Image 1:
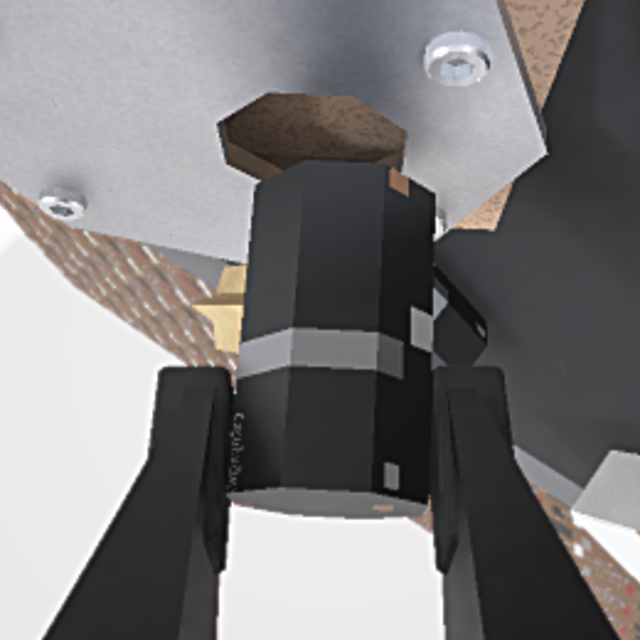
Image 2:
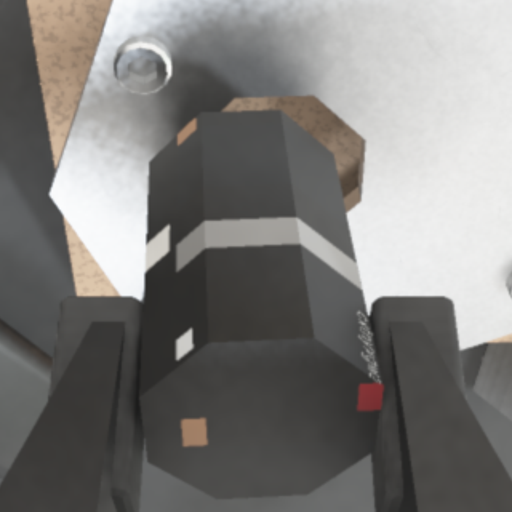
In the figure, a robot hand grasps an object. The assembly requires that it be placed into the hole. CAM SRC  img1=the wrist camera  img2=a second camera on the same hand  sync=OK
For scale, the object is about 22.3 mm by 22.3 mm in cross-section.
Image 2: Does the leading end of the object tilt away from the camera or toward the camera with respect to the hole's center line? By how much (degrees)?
0°
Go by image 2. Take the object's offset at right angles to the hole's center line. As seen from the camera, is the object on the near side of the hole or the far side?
near
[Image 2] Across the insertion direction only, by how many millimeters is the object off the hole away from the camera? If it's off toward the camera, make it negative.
-3 mm
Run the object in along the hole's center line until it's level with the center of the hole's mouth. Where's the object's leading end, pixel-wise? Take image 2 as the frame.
(239, 159)
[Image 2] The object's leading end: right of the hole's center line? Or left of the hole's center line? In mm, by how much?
4 mm left
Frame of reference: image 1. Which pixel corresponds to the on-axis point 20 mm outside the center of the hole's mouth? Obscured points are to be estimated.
(301, 294)
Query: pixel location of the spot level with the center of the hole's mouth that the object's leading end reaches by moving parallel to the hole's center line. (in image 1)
(347, 161)
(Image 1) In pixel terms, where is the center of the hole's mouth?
(312, 148)
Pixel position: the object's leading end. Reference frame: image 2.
(242, 189)
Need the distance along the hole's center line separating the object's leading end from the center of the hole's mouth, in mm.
7
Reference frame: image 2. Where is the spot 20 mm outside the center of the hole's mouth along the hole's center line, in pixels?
(287, 275)
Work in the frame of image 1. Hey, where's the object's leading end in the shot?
(344, 206)
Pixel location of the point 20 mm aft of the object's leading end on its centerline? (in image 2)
(251, 297)
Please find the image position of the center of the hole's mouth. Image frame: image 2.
(274, 175)
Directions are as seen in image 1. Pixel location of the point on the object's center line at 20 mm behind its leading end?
(335, 355)
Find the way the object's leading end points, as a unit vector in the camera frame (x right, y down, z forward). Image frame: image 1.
[0.06, -0.95, 0.31]
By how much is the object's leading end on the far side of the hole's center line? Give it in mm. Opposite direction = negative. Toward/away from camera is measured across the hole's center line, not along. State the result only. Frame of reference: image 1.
3
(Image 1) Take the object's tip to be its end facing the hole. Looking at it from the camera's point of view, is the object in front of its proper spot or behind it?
behind
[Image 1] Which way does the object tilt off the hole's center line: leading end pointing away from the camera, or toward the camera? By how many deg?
0°
